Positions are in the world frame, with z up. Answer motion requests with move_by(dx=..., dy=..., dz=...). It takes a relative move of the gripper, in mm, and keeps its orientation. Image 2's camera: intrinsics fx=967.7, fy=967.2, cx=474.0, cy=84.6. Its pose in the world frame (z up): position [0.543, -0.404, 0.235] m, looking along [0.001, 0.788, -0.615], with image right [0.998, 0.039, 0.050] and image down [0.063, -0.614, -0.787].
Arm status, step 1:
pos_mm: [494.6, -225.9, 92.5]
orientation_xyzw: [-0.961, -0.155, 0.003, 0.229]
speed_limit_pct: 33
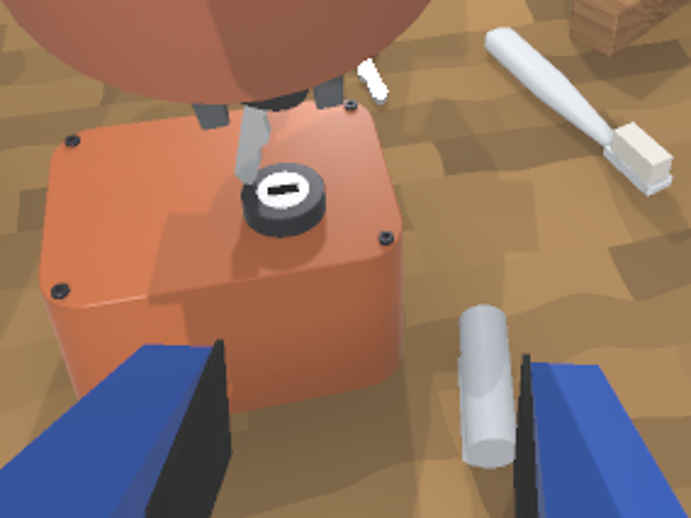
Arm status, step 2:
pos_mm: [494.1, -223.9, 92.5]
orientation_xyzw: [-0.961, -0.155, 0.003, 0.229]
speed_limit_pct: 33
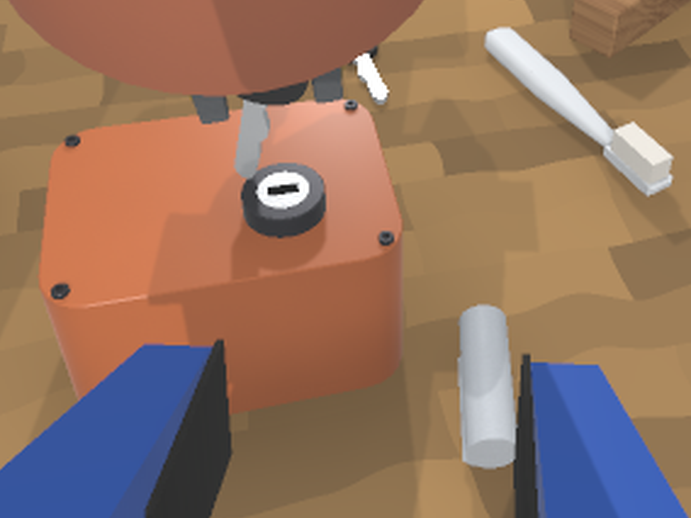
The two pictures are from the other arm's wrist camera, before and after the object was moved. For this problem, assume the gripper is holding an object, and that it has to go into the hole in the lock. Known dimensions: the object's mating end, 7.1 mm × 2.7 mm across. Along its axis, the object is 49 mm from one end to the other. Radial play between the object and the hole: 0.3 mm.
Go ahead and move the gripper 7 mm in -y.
move_by(dx=0.0, dy=-7.0, dz=0.0)
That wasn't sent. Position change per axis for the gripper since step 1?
[-0.5, 2.0, 0.0]
